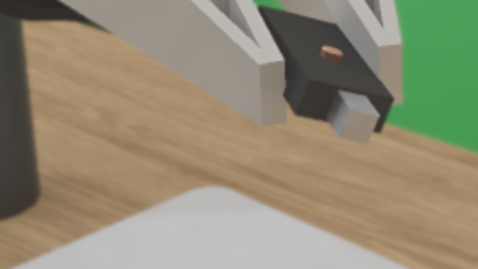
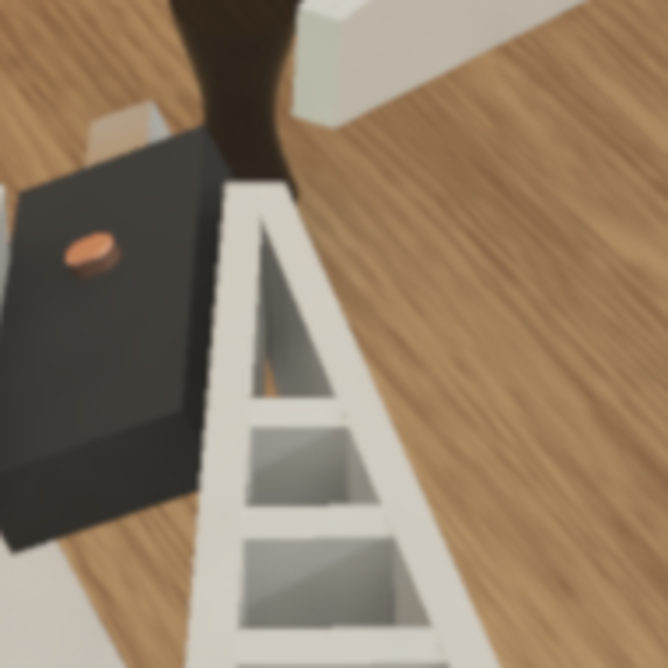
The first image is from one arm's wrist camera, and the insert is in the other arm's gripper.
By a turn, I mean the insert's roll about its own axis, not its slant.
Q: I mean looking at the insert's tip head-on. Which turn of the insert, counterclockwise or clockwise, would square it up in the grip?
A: Counterclockwise
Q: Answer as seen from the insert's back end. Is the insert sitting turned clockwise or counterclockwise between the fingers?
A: Counterclockwise
